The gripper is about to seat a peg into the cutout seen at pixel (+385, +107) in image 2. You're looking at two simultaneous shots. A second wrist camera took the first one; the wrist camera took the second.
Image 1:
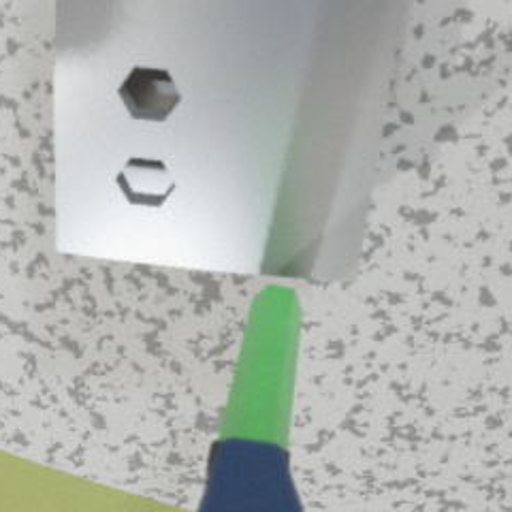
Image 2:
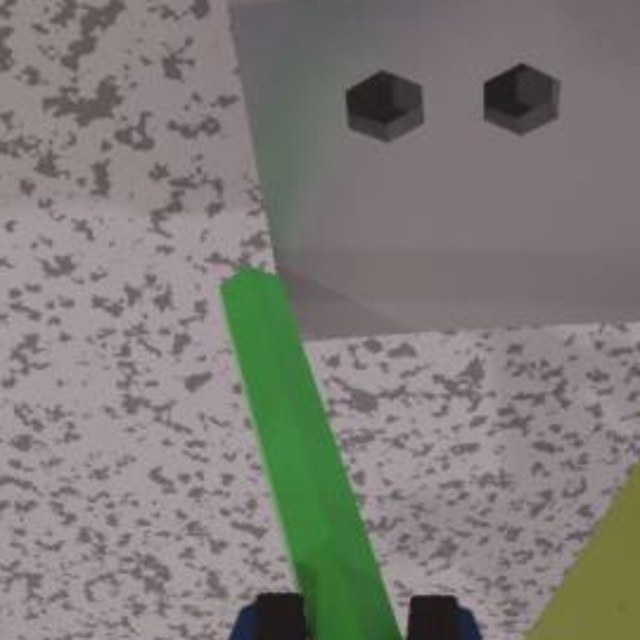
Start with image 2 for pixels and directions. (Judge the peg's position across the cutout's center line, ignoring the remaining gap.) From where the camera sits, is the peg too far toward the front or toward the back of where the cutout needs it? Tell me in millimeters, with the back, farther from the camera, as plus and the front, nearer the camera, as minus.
+34.4 mm
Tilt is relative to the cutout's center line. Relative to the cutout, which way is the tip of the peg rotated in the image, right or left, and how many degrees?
Left, 12 degrees
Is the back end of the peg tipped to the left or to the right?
right
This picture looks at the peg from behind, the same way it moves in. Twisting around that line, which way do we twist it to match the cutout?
Counterclockwise.
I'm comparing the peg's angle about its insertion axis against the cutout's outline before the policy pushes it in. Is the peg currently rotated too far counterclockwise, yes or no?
No.
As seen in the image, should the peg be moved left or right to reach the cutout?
Right
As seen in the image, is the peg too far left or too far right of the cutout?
Too far left
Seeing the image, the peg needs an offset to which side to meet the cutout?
The right
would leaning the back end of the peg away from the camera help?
yes
